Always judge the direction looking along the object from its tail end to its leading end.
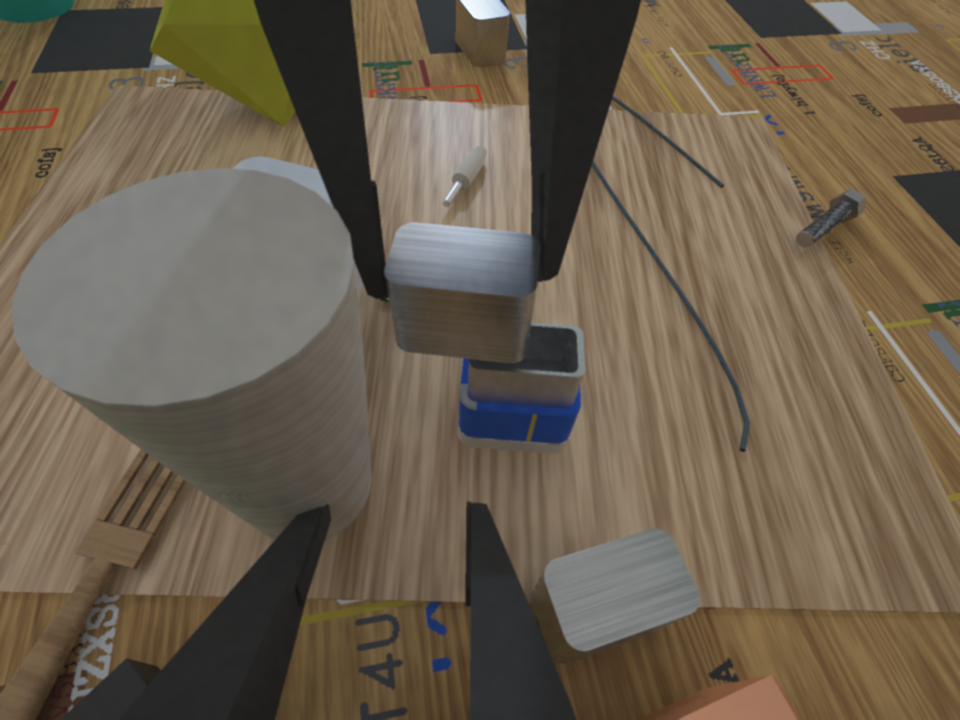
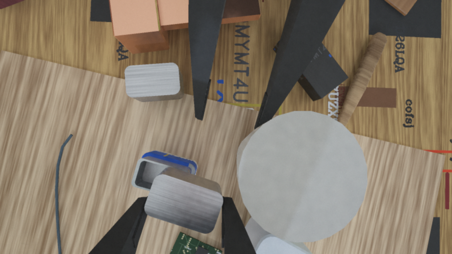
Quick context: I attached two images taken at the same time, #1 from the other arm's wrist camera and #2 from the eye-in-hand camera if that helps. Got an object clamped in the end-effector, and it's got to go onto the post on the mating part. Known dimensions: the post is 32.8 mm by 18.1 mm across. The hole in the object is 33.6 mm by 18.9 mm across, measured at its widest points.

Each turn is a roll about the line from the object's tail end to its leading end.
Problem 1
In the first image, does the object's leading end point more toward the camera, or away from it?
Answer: Away
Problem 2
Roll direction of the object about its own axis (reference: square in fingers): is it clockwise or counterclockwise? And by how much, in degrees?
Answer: Clockwise, 19°
